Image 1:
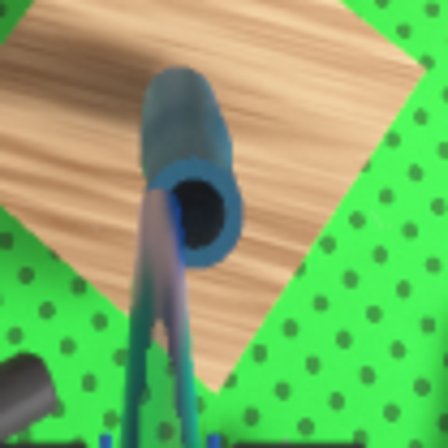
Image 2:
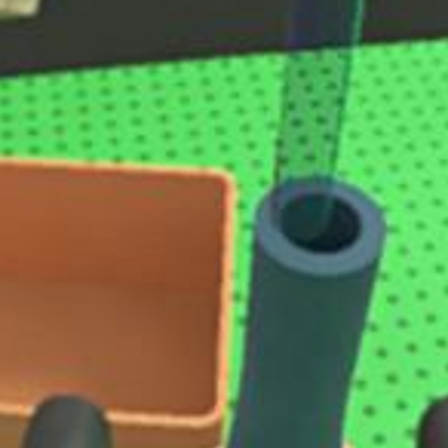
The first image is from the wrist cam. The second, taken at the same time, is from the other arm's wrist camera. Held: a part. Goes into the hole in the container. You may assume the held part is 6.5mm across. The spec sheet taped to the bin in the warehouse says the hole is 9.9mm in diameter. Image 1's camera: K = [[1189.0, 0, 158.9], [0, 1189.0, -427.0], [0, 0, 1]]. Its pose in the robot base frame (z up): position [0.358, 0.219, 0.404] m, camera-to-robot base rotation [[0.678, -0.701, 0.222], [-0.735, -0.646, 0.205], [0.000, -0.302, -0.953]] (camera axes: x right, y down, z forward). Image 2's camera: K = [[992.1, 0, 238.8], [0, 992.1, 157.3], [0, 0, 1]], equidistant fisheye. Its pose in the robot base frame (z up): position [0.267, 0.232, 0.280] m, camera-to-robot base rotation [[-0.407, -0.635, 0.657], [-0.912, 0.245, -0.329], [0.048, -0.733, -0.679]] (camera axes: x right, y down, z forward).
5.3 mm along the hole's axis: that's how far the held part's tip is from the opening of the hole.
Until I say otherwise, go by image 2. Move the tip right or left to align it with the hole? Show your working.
Tip at [298, 218], hole at [320, 222]
Gap along the axis ≈ 5.3 mm
Pushed straight in, it lands at [294, 250]
Its miss has a component of 22.2 px left
Scale that way ≈ 8.82 px/mm
Offset = 22.2 / 8.82 = 2.5 mm
Answer: Right
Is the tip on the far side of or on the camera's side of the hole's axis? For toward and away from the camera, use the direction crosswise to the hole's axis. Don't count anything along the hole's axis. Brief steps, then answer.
Tip at [298, 218], hole at [320, 222]
Gap along the axis ≈ 5.3 mm
Pushed straight in, it lands at [294, 250]
Its miss has a component of 31.6 px towards the camera
Scale that way ≈ 6.44 px/mm
Offset = 31.6 / 6.44 = 4.9 mm
Answer: Camera's side
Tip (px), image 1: [159, 211]
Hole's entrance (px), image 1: [194, 213]
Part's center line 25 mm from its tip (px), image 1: [159, 251]
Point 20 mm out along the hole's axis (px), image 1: [197, 243]
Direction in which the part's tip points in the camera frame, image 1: [0.00, 0.30, 0.95]
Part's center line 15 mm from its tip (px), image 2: [312, 111]
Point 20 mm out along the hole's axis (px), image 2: [341, 86]
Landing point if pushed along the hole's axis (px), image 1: [159, 204]
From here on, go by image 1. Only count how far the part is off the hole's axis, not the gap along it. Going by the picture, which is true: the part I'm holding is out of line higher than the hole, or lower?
higher
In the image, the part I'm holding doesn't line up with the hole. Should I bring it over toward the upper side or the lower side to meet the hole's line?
lower
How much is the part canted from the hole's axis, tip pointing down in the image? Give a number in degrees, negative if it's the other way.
0
